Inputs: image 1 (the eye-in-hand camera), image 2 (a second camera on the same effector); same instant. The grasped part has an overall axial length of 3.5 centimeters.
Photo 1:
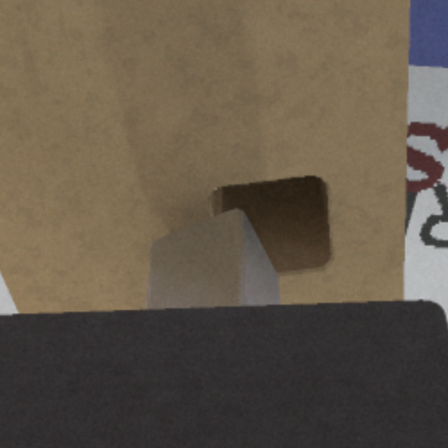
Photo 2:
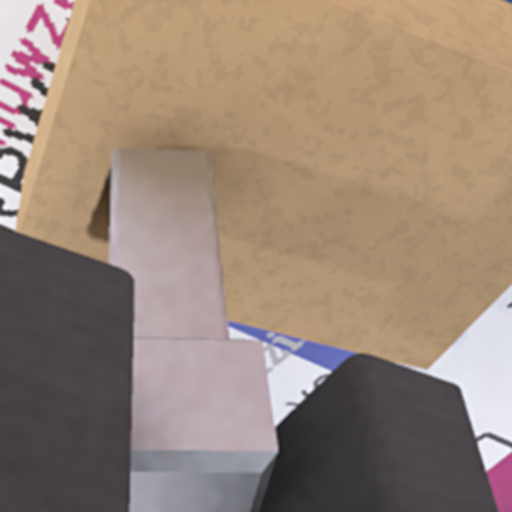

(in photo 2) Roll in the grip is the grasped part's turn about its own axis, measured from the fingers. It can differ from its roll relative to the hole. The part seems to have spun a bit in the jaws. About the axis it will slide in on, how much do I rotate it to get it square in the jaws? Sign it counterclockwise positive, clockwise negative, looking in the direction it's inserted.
-23°
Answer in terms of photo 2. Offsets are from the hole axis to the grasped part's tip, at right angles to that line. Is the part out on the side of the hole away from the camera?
No
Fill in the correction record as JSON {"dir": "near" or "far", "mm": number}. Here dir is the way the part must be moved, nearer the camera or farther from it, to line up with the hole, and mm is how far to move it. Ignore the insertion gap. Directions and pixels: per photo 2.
{"dir": "far", "mm": 5.4}
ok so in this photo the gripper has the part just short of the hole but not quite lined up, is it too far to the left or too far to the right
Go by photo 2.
too far to the right
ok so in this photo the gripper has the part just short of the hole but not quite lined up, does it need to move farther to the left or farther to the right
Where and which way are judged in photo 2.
farther to the left
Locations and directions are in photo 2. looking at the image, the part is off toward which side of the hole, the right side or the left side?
the right side
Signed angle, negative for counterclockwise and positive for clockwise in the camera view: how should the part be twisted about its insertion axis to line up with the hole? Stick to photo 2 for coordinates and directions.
17°
